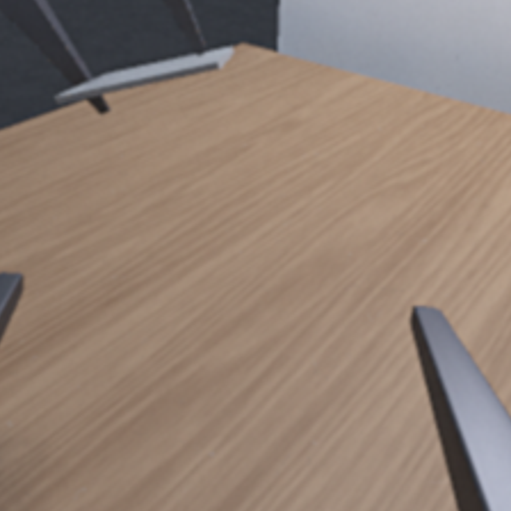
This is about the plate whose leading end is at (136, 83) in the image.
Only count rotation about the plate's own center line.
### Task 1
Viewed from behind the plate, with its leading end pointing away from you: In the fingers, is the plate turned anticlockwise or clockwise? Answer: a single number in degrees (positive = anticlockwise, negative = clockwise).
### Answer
19
